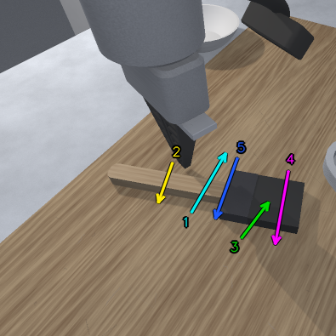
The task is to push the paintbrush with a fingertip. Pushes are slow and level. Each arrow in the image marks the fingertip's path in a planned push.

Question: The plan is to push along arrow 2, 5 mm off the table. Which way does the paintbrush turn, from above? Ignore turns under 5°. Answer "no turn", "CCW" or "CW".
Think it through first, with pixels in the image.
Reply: The push goes from (172, 163) to (158, 202).
In the image, it goes mostly down.
The center of mass is at (224, 193).
The push's line passes left of the center of mass.
Pushing down, left of the center of mass, turns it counterclockwise.
Answer: CCW
